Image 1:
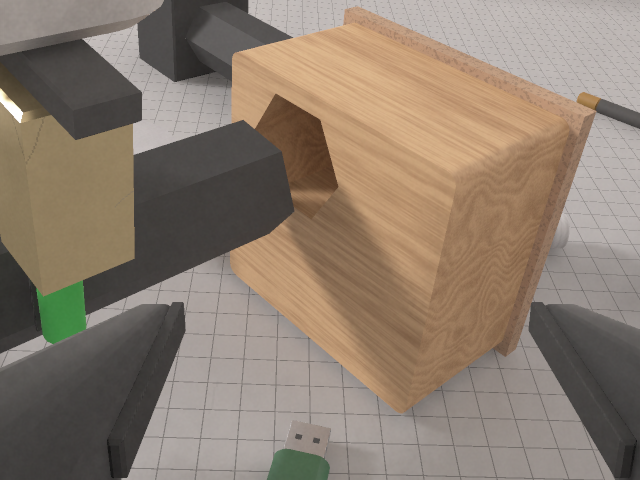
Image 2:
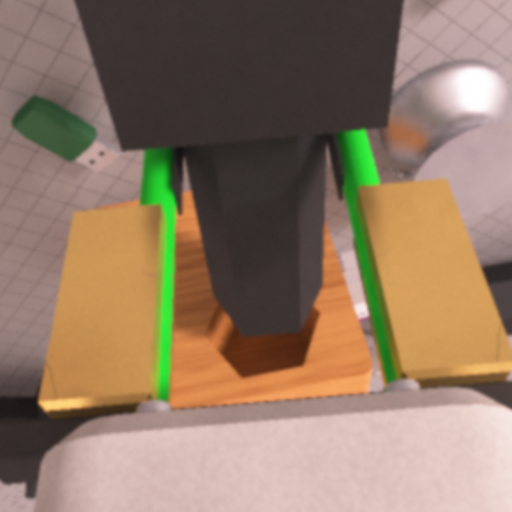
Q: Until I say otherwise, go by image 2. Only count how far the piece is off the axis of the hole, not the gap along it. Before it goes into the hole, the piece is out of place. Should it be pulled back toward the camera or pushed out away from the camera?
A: Pulled back

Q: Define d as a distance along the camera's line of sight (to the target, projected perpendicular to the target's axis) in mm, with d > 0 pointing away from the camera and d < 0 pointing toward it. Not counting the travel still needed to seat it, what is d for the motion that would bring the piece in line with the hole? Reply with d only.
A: -5

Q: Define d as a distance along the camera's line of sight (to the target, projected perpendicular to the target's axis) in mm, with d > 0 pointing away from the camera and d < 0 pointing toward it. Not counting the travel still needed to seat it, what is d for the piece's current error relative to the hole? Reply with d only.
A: 5

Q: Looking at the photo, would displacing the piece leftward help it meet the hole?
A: Yes

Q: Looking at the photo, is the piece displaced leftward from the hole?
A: No

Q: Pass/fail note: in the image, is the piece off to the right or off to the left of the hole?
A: Off to the right

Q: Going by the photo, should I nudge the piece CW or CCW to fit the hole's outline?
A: Nudge it 7° CCW.

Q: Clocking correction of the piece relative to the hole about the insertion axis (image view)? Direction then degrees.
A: CCW 7 deg
